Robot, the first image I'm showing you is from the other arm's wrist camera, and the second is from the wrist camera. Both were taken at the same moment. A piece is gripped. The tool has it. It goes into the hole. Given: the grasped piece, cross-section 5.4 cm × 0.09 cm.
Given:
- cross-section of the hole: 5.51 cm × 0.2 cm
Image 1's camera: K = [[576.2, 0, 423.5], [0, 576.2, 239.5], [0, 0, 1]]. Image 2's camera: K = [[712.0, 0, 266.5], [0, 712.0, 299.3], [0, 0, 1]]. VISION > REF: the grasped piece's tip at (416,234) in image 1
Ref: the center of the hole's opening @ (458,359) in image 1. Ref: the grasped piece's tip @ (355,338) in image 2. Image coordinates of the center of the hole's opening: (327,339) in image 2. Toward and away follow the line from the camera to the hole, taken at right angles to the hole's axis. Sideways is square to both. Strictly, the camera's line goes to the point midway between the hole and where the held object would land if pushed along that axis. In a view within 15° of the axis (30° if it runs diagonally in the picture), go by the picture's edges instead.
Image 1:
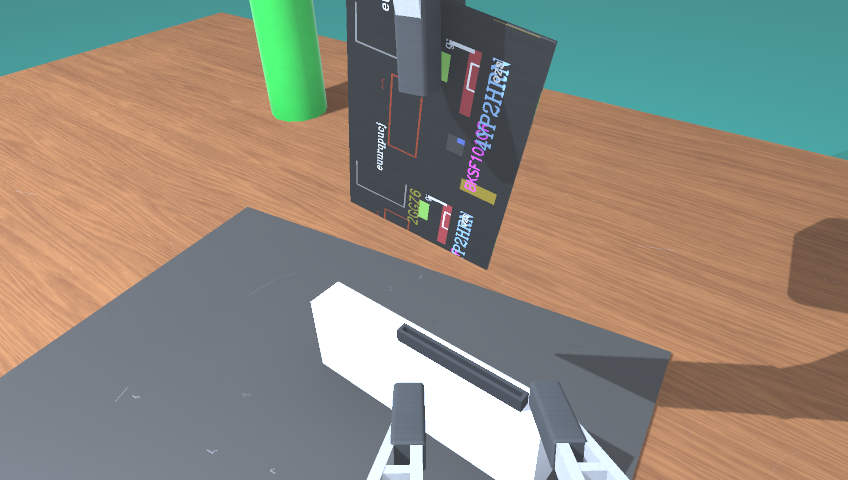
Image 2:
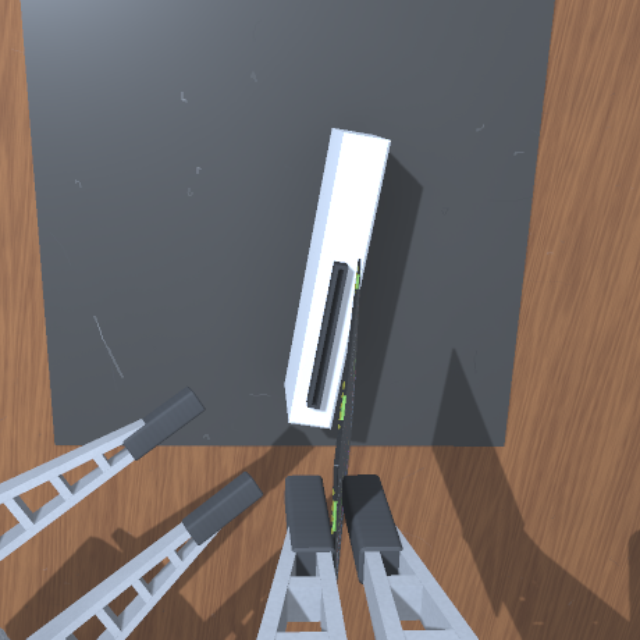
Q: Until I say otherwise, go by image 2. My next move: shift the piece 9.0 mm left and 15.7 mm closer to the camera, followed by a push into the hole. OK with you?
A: No. That move goes the wrong way. Tilt the piece's tail end 14° right and 9° closer to the camera, pivoting on its tip. Turn it 10° clockwise, as seen from its tail end. Shift the piece 9.0 mm left and 15.7 mm farther from the camera. Then push it straight in.

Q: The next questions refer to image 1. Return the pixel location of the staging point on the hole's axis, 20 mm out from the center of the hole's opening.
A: (458,321)

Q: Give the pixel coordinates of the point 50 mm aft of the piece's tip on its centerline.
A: (430,122)

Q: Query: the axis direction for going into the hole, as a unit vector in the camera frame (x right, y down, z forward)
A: [0.03, 0.80, 0.60]

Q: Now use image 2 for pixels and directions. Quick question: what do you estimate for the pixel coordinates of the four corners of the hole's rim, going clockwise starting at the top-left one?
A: (338,269), (343,270), (317,404), (311,403)

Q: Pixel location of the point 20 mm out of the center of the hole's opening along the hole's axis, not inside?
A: (333,357)

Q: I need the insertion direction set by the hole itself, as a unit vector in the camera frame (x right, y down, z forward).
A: [-0.02, -0.27, 0.96]

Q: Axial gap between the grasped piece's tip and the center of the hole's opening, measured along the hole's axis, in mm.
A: 50.8 mm

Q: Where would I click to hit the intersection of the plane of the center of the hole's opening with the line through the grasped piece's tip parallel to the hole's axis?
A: (336,293)

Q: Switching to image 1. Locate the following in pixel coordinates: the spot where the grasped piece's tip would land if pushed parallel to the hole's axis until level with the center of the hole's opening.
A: (421,338)
